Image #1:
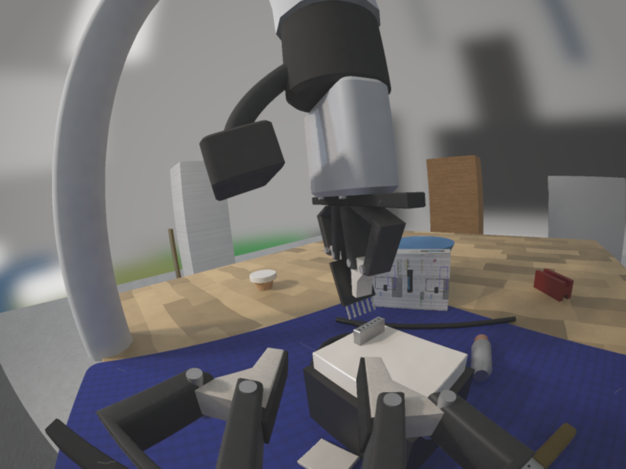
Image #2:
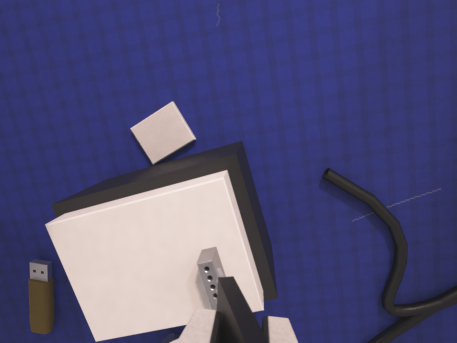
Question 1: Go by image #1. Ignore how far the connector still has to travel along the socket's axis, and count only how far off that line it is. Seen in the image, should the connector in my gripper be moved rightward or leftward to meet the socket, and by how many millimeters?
Rightward, 4.1 mm

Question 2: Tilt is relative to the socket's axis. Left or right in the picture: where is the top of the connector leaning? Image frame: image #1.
Left

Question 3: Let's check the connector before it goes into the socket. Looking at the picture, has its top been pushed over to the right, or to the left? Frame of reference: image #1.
Left

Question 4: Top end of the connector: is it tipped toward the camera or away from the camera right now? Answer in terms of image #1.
away

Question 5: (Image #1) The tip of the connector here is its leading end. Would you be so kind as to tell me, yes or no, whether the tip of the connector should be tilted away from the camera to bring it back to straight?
Yes
